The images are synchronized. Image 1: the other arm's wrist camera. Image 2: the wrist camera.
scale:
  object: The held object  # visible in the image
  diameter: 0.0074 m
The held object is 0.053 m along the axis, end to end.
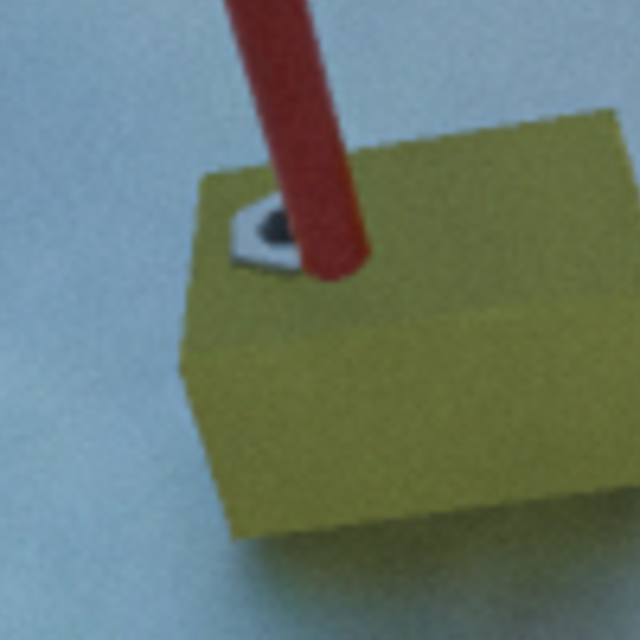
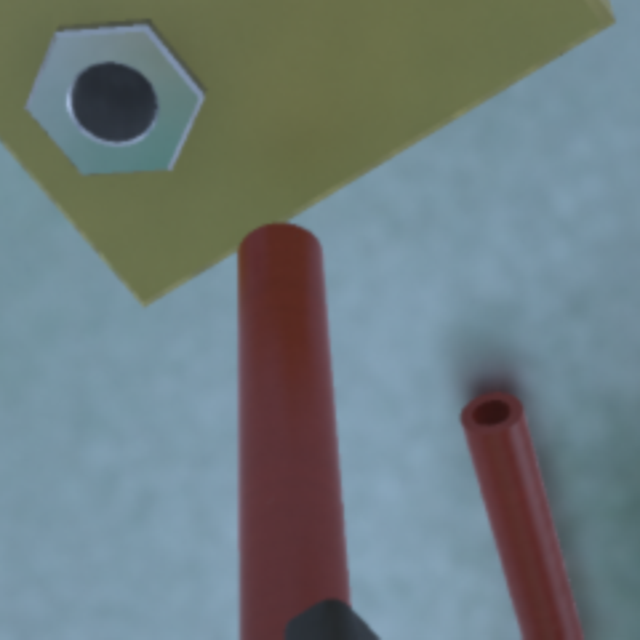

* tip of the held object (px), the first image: [335, 253]
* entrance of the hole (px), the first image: [291, 223]
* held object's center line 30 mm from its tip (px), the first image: [275, 34]
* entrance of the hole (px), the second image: [112, 104]
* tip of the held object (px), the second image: [280, 256]
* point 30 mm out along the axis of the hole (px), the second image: [29, 290]
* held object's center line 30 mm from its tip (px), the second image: [292, 546]
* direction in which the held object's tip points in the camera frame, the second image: [0.00, -0.51, 0.86]
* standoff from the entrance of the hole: 7.7 mm
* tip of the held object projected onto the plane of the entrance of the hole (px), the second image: [287, 211]
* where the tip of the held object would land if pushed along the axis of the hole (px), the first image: [348, 310]

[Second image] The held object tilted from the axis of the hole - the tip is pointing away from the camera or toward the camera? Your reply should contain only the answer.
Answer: toward

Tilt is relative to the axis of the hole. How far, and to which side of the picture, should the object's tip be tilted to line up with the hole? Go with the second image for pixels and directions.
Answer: 9° to the right

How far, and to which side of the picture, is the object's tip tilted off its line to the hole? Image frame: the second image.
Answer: 9° to the left

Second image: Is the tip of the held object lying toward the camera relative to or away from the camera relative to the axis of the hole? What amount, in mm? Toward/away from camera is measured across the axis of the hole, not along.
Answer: away, 5.3 mm

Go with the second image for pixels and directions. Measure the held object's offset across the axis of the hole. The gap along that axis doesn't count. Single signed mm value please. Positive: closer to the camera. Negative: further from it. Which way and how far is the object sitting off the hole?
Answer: -5.3

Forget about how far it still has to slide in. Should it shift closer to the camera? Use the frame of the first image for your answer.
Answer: No

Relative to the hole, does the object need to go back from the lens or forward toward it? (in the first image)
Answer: Back from the lens, 18.1 mm.
